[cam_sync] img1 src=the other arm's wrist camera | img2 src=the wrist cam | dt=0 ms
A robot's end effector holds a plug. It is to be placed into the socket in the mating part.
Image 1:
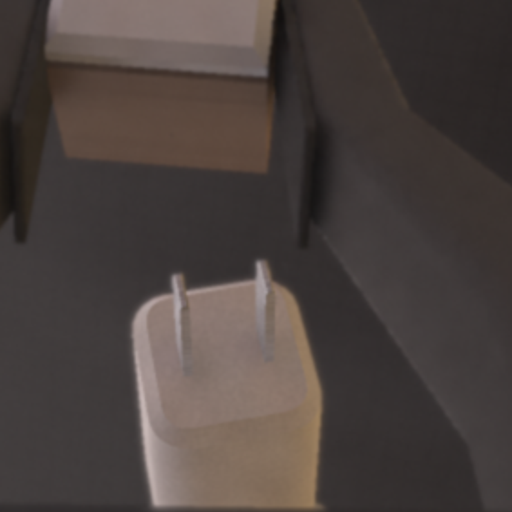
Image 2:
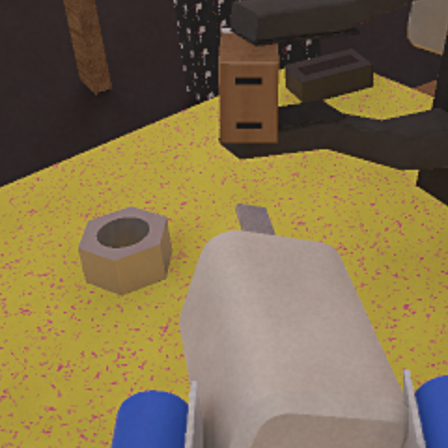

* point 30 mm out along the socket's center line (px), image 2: (247, 163)
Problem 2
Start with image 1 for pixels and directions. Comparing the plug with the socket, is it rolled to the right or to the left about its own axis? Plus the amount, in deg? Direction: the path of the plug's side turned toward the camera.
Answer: 17° right
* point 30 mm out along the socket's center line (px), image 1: (185, 224)
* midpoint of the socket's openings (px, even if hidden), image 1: (174, 109)
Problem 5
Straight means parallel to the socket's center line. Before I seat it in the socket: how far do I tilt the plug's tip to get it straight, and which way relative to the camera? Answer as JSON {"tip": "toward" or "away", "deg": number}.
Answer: {"tip": "toward", "deg": 11}
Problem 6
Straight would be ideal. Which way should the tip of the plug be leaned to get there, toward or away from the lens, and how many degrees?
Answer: Toward the lens, 11°
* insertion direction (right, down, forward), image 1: [-0.04, -0.56, -0.83]
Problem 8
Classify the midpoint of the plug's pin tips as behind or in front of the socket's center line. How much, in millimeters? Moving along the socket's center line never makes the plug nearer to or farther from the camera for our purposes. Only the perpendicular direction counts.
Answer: 0 mm
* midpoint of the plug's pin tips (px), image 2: (241, 232)
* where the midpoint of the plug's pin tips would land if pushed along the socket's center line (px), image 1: (212, 104)
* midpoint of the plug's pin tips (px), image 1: (223, 283)
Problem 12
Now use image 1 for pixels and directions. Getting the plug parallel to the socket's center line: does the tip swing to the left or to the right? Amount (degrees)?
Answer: 2° left
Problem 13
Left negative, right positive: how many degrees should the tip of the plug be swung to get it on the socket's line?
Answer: -2°
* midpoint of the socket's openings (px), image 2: (248, 103)
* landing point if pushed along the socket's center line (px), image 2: (244, 119)
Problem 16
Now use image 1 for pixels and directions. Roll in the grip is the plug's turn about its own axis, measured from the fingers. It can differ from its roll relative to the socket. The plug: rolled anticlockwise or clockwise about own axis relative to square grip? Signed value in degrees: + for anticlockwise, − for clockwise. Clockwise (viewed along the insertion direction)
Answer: -21
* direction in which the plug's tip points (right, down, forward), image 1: [-0.02, -0.71, -0.71]
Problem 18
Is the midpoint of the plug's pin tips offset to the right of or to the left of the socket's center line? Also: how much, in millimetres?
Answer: 5 mm right
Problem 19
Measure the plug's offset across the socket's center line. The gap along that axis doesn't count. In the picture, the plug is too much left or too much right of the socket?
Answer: Too much right
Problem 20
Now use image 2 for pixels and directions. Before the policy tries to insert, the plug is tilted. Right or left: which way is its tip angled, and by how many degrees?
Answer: Left, 11 degrees
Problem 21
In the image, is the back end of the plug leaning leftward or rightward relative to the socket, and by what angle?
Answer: Rightward, 11°
